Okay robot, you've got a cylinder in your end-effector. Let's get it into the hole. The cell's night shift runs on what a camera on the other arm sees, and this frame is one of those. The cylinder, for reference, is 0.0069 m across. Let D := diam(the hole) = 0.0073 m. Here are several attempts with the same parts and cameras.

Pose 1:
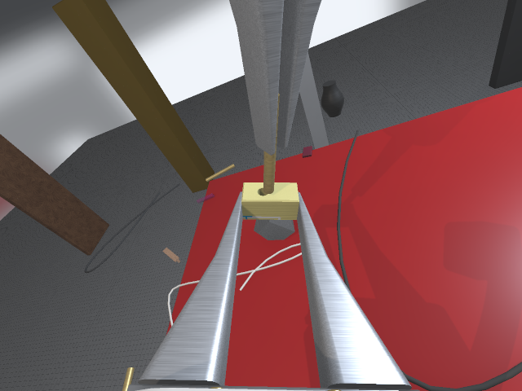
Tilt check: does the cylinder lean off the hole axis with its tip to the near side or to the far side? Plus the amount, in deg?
0°
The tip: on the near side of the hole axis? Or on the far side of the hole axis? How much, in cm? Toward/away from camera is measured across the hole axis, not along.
Near side, 0.17 cm
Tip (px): (268, 190)
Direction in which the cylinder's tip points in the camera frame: [-0.01, 0.72, 0.70]

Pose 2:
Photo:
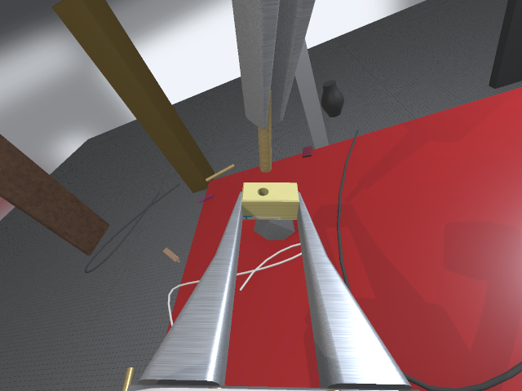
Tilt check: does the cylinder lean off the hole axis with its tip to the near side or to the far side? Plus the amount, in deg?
Far side, 4°
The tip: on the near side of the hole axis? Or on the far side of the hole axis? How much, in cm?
Near side, 0.17 cm
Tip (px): (265, 168)
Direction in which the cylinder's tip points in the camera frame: [0.04, 0.66, 0.75]

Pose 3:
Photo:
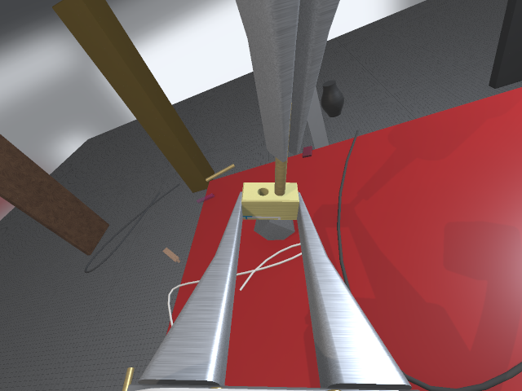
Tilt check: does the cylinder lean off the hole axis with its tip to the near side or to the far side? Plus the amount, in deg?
Far side, 5°
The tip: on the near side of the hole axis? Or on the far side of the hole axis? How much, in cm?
Near side, 0.20 cm
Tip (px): (279, 192)
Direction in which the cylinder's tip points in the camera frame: [0.03, 0.64, 0.76]

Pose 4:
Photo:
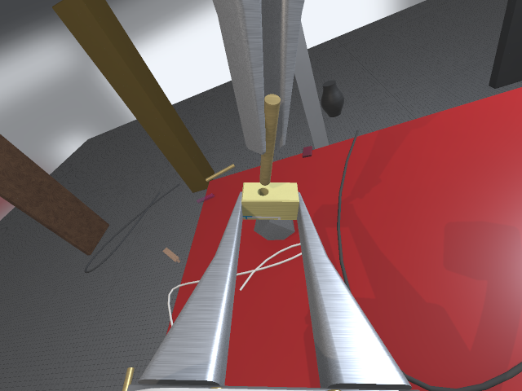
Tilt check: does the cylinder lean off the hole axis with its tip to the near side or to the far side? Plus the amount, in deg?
Far side, 14°
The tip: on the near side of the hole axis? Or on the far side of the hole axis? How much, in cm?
Far side, 0.12 cm
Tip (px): (264, 181)
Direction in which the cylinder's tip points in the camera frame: [-0.04, 0.51, 0.86]

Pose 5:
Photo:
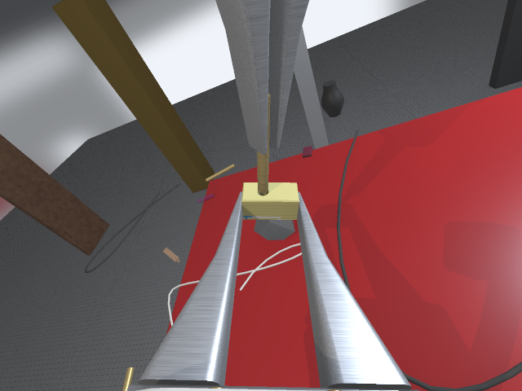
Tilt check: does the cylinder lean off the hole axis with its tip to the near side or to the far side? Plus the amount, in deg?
0°
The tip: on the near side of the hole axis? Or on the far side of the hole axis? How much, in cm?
0.00 cm
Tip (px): (262, 189)
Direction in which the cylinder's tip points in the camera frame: [0.00, 0.71, 0.70]

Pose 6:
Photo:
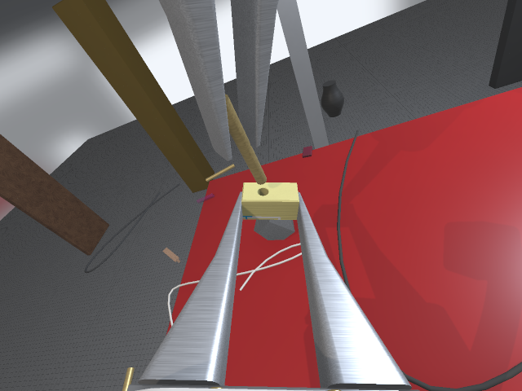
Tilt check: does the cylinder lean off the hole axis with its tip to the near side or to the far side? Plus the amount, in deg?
Far side, 14°
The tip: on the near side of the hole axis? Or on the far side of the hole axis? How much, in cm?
Near side, 0.09 cm
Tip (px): (261, 180)
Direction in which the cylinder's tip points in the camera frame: [0.28, 0.50, 0.82]
